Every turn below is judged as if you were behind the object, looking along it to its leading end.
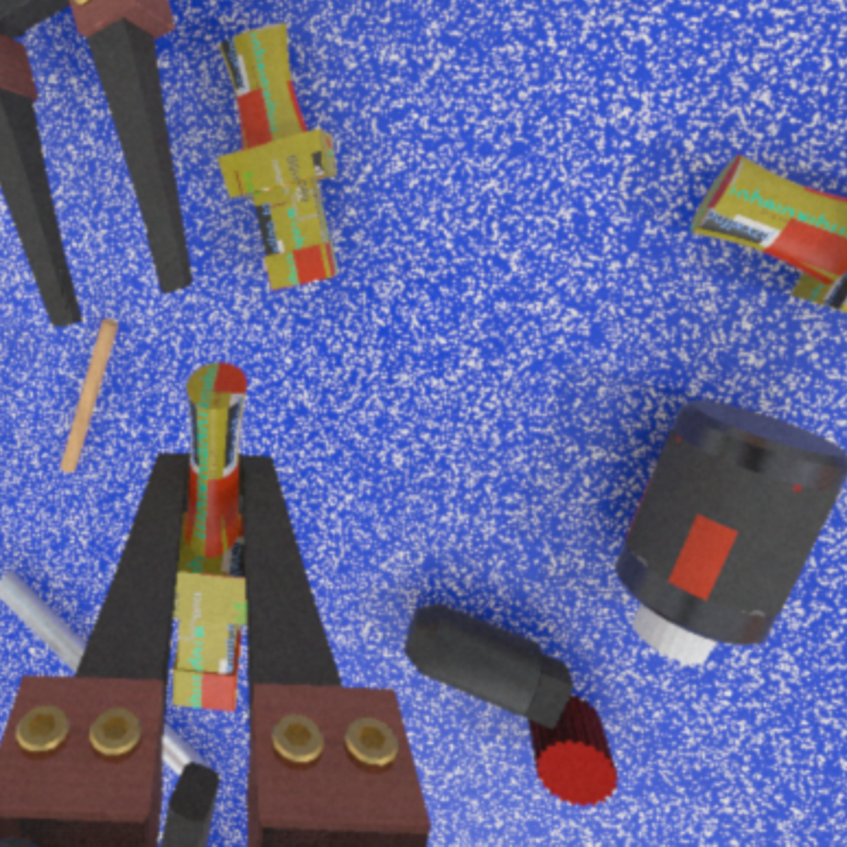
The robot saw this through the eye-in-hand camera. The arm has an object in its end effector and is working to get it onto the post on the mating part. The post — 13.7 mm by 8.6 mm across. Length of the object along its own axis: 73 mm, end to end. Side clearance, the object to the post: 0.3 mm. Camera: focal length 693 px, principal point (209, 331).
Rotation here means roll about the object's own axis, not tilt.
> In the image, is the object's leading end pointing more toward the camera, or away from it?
away

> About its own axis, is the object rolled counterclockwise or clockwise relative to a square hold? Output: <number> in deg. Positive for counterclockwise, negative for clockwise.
-5

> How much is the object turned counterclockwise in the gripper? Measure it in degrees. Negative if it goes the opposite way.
-5
